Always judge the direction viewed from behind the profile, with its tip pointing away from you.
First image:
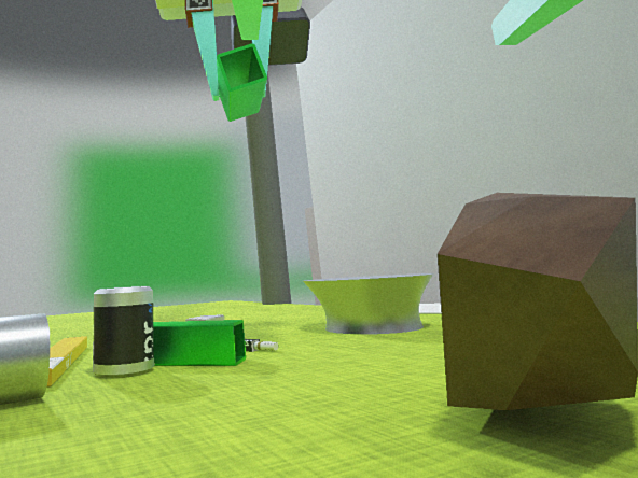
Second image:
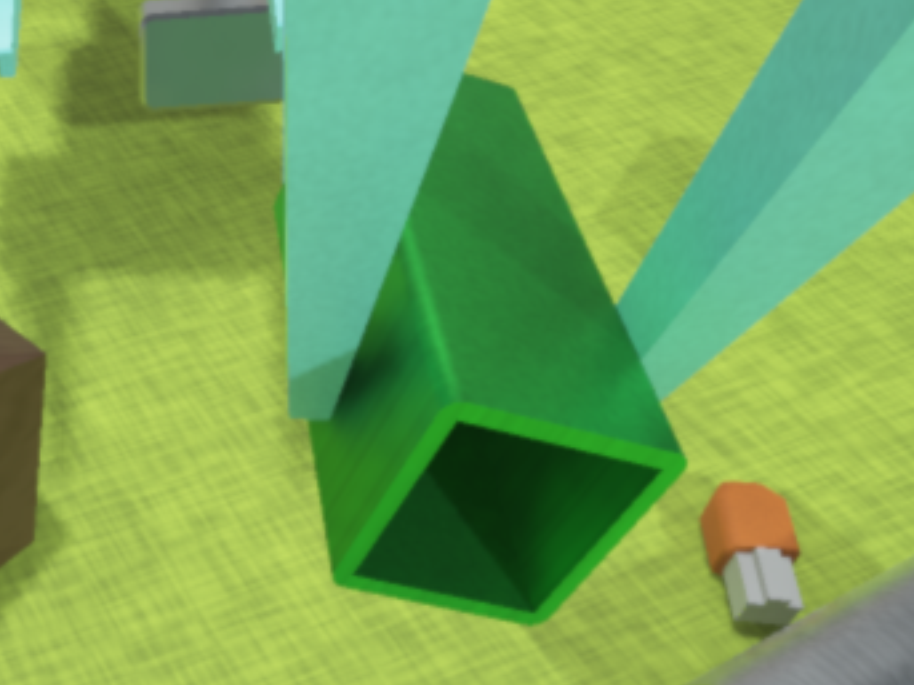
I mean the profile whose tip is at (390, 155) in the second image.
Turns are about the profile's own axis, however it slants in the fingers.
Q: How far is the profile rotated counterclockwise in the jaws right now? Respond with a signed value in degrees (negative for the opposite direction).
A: -15
